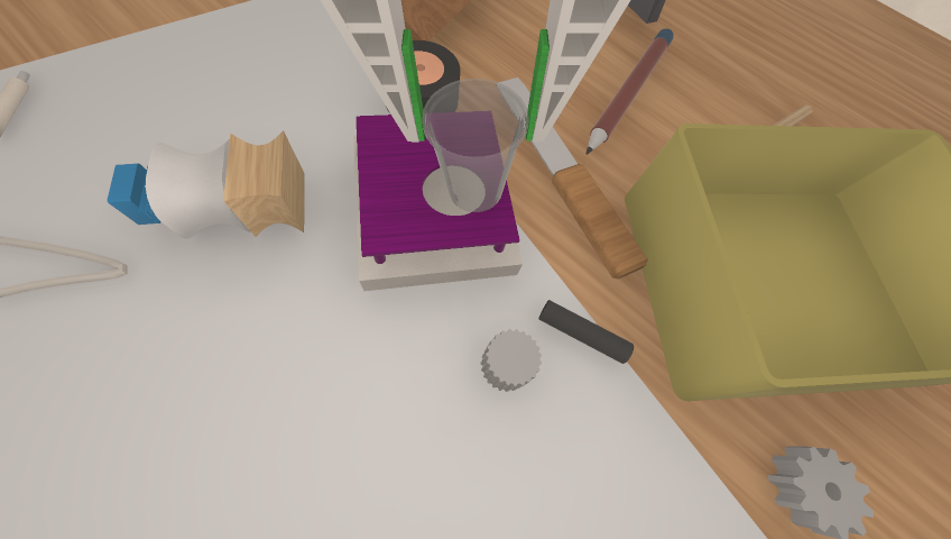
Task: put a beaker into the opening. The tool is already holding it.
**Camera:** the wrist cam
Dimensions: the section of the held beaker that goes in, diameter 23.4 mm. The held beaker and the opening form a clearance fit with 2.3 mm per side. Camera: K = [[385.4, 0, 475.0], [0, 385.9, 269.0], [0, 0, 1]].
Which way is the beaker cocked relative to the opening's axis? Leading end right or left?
right
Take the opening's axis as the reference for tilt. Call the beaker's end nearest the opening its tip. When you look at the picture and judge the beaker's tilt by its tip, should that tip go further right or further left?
The tip should go further left.
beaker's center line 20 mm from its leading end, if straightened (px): (480, 159)
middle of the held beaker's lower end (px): (475, 189)
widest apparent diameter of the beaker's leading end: 53 px
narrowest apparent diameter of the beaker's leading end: 44 px
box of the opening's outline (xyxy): [422, 162, 485, 215]
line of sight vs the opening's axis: 35.5°
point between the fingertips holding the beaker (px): (475, 133)
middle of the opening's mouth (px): (454, 188)
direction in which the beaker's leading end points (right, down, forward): [0.00, 0.40, 0.92]
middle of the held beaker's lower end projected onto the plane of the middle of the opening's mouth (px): (475, 191)
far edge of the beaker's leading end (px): (477, 168)
